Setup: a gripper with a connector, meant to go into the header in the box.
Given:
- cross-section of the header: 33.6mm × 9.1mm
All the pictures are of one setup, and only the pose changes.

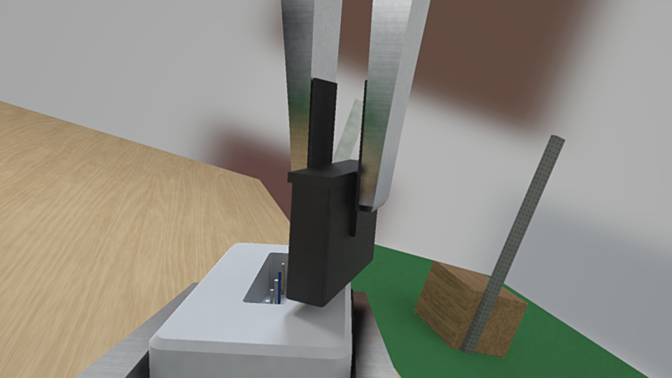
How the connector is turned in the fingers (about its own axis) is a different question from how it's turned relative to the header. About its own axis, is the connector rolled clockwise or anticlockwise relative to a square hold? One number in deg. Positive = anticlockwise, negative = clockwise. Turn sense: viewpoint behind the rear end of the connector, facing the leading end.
0.0

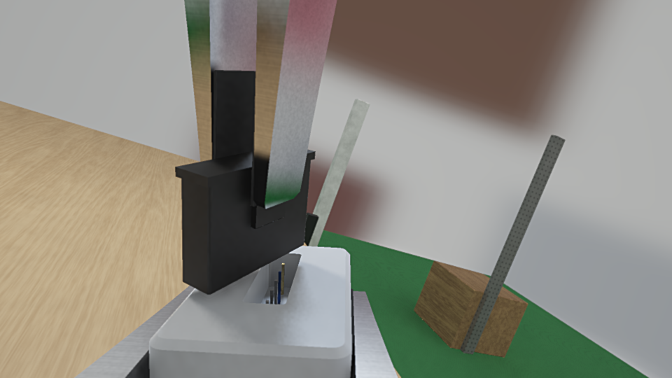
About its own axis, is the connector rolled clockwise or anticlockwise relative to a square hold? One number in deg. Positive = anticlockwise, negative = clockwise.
0.0

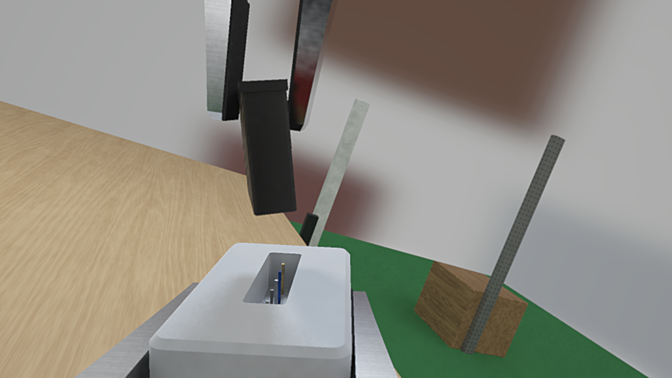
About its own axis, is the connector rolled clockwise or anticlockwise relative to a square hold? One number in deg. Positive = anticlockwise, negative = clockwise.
+14.5

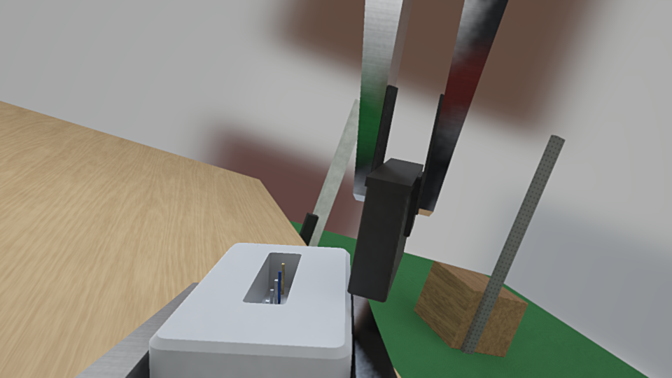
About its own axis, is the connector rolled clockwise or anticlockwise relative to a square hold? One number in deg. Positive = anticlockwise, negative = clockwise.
0.0

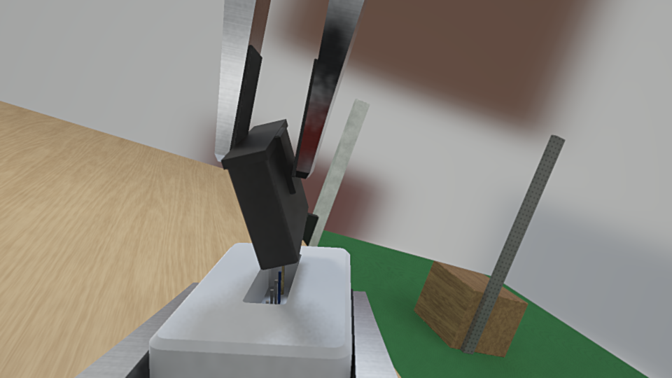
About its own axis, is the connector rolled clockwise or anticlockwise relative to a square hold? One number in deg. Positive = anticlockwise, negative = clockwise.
+3.4

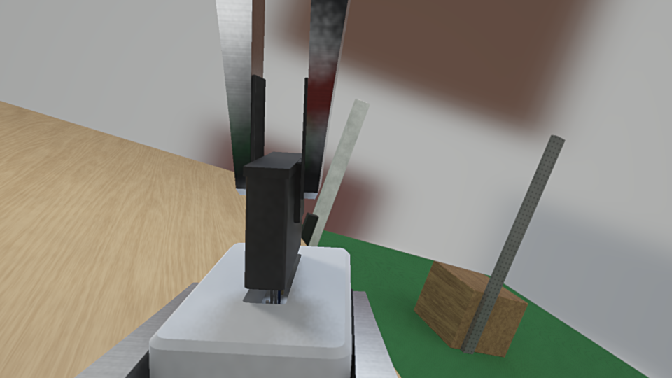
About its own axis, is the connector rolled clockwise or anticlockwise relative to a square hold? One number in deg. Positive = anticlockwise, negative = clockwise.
0.0

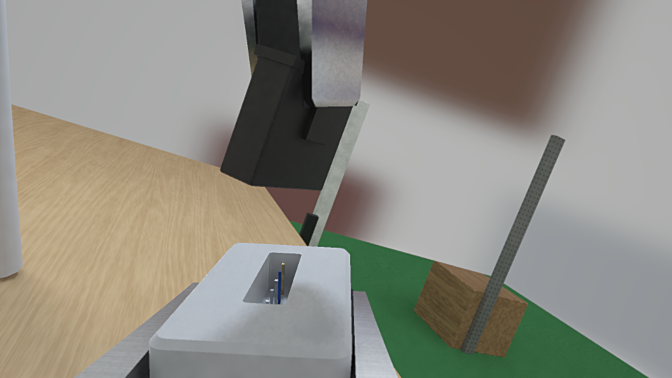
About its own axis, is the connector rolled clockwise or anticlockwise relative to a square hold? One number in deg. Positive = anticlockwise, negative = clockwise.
+30.1

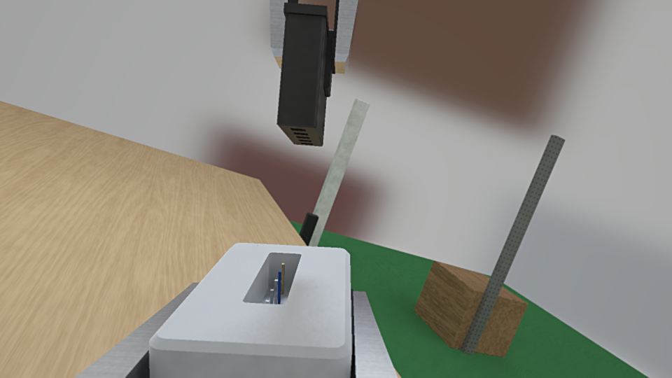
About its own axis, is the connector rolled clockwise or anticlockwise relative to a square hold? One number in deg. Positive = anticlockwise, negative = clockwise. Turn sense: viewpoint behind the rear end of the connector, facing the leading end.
0.0
